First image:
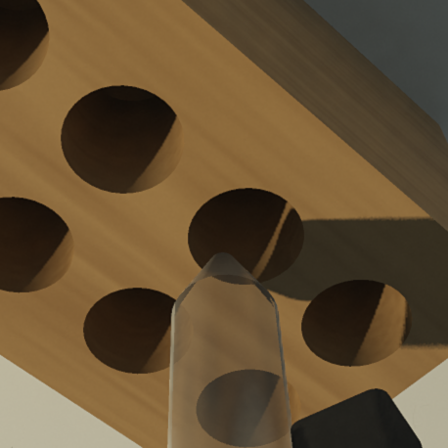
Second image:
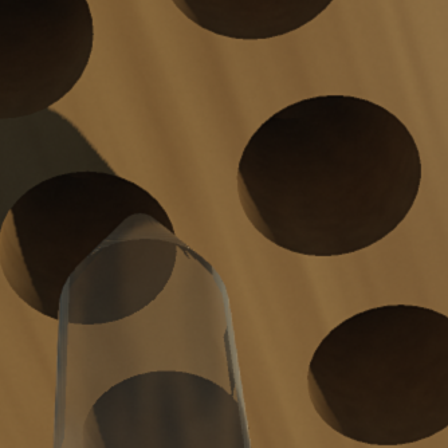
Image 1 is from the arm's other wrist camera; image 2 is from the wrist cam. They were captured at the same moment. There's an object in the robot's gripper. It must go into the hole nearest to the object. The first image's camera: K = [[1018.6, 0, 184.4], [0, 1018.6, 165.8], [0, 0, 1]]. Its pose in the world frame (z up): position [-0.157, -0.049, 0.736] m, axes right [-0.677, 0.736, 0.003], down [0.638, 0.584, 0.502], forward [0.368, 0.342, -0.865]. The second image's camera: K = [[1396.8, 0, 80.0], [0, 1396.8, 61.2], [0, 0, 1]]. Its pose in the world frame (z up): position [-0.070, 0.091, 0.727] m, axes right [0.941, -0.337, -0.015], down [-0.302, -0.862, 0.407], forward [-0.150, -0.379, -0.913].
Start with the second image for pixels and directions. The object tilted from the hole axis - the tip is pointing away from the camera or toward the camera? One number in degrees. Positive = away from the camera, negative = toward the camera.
-1
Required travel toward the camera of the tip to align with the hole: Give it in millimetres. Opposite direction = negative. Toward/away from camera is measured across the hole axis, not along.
-2.4
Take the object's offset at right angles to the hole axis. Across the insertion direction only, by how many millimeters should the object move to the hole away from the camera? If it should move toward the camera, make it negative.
+2.4 mm
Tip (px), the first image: (222, 262)
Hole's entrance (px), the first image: (245, 237)
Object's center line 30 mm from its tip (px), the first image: (228, 391)
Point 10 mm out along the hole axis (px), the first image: (249, 275)
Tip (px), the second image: (139, 230)
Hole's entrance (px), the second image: (87, 249)
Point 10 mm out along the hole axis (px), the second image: (86, 304)
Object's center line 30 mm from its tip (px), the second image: (149, 421)
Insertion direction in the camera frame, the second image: [0.02, -0.41, 0.91]
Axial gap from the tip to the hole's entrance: 0.2 mm
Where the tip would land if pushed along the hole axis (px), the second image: (139, 229)
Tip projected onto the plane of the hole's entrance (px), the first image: (222, 262)
